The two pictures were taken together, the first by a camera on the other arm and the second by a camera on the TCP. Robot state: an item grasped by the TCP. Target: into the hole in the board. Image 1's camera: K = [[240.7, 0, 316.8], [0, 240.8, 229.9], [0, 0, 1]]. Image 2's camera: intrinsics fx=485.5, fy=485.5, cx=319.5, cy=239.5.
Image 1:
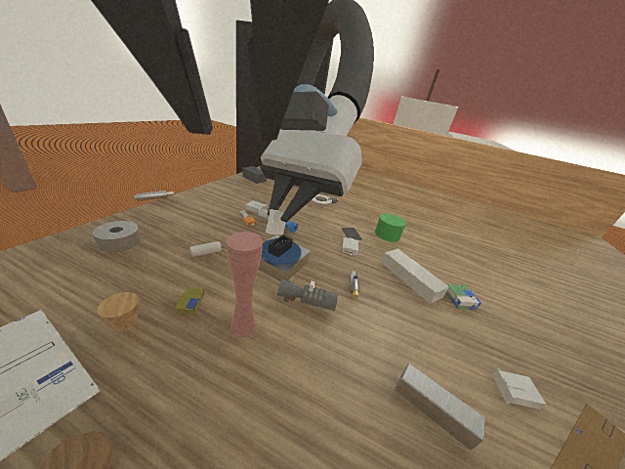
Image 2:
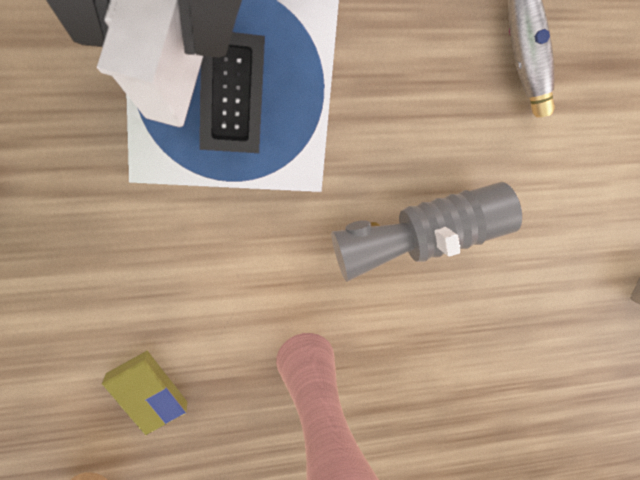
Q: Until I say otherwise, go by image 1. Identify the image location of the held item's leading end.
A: (274, 233)
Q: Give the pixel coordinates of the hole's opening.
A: (281, 241)
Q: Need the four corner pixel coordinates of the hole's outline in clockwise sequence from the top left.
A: (272, 244), (283, 236), (289, 239), (278, 247)
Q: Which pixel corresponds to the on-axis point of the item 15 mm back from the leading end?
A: (277, 220)
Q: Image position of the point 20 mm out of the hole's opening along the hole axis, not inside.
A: (282, 226)
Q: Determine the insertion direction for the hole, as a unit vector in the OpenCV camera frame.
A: [-0.17, 0.85, 0.50]
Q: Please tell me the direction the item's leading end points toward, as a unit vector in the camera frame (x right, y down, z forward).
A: [-0.24, 0.96, 0.12]
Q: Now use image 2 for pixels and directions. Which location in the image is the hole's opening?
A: (231, 94)
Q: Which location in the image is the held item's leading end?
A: (176, 77)
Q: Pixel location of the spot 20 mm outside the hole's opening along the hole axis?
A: (232, 97)
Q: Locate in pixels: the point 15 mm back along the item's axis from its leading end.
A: (160, 44)
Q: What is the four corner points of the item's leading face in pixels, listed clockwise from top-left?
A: (170, 27), (208, 38), (182, 128), (143, 117)
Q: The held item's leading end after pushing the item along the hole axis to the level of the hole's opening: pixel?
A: (178, 77)
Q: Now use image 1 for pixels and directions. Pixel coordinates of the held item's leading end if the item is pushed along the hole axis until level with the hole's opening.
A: (274, 236)
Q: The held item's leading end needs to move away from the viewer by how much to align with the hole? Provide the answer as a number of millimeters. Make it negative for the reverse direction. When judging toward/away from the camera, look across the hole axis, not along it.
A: -8.8
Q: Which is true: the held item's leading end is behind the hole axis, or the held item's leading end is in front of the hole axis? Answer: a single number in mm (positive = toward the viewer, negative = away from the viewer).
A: -8.8
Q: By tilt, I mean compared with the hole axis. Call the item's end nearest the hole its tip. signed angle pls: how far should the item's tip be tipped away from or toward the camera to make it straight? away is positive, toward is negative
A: +22°
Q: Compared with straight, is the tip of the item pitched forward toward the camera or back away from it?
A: The tip is pitched forward toward the camera.
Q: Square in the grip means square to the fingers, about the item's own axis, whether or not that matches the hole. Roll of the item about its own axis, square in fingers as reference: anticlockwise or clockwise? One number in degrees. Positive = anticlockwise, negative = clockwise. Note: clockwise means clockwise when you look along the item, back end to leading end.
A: -12
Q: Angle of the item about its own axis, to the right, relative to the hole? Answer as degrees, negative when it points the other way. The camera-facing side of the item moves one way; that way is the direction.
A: -12
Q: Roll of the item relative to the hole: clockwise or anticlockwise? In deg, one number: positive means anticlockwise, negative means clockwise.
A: -12
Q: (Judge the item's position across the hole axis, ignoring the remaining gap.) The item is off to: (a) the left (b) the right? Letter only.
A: a
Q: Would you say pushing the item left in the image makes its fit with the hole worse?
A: Yes
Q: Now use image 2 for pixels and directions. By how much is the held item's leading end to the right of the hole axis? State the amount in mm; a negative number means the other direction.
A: -11.7
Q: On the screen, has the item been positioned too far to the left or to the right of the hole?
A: It has been positioned too far to the left.
